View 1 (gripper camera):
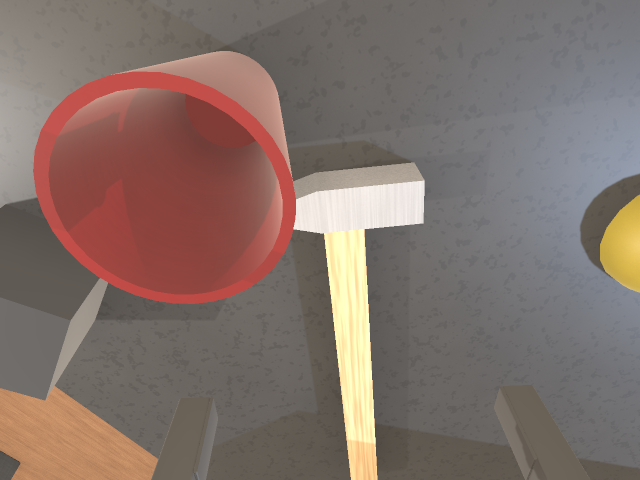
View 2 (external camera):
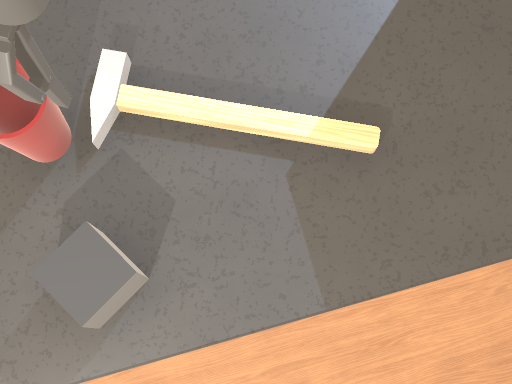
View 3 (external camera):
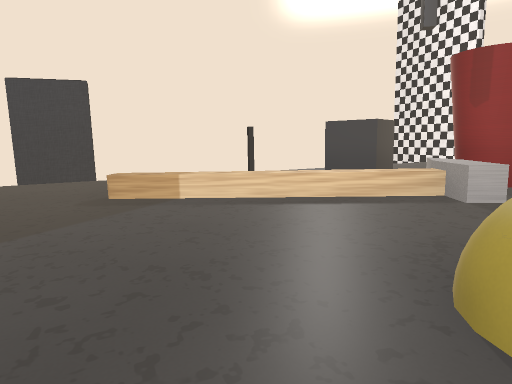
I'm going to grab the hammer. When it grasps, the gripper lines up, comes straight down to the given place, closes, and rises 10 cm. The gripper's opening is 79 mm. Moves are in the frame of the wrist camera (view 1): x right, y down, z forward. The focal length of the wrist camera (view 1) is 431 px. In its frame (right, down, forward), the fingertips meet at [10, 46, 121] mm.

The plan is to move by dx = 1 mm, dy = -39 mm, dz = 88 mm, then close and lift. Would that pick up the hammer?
No
